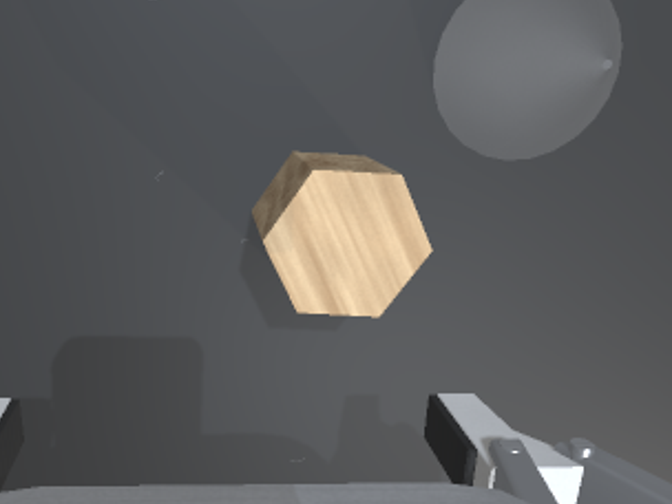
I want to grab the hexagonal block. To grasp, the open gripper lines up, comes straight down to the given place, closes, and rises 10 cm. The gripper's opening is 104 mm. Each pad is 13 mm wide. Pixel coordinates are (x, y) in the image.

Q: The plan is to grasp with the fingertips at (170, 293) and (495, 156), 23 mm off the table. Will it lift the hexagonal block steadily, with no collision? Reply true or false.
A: true
